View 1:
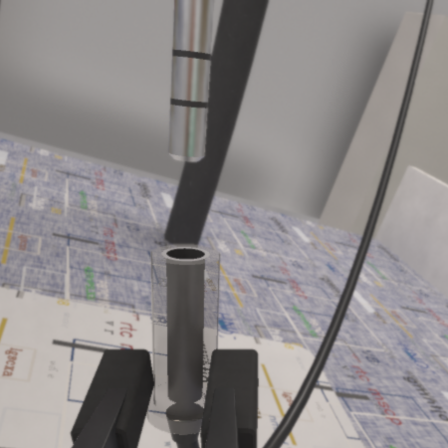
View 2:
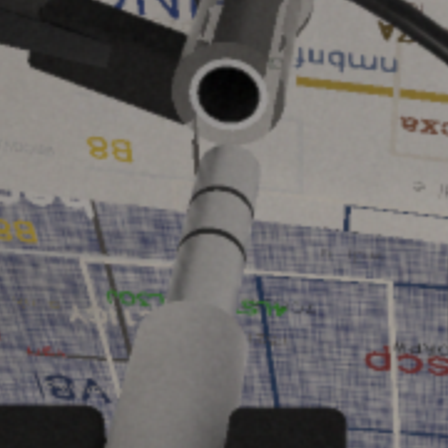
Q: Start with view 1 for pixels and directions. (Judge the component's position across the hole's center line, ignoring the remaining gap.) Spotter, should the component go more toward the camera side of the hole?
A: Yes
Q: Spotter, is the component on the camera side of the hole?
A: No
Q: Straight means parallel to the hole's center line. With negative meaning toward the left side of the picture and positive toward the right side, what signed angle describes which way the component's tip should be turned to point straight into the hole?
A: +3°
